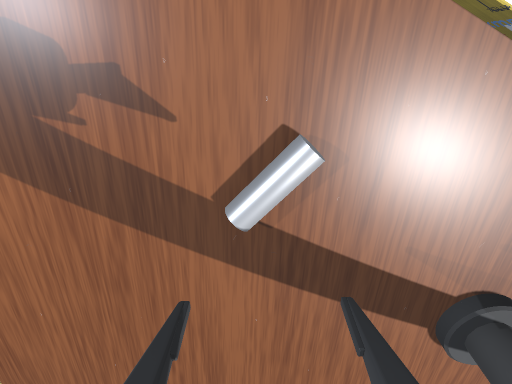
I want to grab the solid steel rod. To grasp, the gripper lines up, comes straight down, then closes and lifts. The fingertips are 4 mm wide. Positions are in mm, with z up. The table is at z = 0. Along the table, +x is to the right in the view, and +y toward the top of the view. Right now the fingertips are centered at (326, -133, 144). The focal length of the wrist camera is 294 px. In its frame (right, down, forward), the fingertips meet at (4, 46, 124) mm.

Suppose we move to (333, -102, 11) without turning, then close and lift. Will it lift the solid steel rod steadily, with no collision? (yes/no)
no

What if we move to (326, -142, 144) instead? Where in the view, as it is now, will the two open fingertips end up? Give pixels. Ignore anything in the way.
(192, 319) and (337, 316)

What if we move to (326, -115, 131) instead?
(192, 251) and (337, 246)

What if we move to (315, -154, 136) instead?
(176, 323) and (308, 320)

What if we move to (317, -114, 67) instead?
(199, 188) and (299, 184)

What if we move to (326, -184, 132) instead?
(204, 357) and (322, 355)

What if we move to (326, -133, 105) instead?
(205, 248) and (321, 244)

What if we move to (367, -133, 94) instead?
(280, 236) and (390, 233)
